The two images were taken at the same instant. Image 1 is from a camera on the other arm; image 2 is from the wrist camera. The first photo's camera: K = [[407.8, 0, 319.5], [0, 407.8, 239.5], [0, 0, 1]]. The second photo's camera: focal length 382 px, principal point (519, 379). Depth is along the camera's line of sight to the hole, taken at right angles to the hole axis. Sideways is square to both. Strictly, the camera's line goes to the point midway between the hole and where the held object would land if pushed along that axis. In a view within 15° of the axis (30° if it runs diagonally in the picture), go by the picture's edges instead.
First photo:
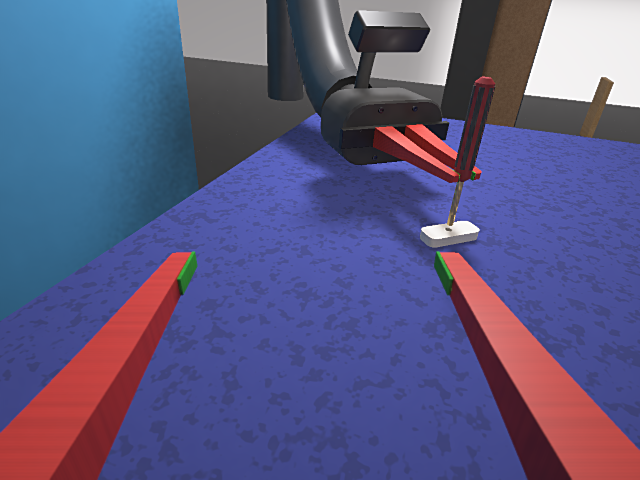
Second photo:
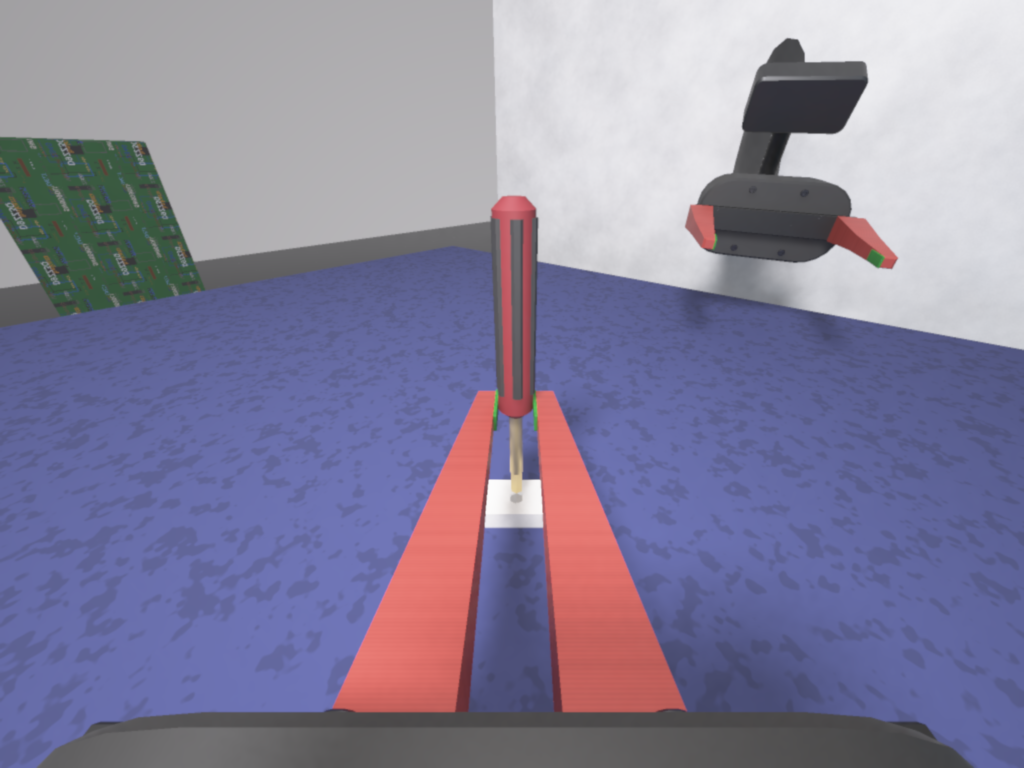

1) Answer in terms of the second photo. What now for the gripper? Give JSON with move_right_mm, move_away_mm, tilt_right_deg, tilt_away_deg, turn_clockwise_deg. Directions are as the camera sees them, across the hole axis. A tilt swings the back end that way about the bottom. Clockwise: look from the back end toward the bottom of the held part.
{"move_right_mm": 0.0, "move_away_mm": -0.3, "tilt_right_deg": 0, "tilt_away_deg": 0, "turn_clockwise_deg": 0}
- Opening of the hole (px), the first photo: (448, 229)
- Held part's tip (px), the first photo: (449, 224)
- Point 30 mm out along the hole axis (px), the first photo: (457, 193)
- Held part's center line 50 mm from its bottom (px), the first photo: (465, 162)
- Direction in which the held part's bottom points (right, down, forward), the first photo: [-0.05, 0.85, 0.52]
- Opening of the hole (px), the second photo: (516, 497)
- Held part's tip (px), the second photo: (516, 489)
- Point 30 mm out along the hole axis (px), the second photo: (516, 438)
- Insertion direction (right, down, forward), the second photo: [0.00, 0.87, 0.49]
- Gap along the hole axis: 4 mm
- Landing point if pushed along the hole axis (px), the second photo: (516, 497)
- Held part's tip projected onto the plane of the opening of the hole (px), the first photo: (448, 229)

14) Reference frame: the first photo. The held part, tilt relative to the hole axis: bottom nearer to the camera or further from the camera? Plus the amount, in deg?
0°
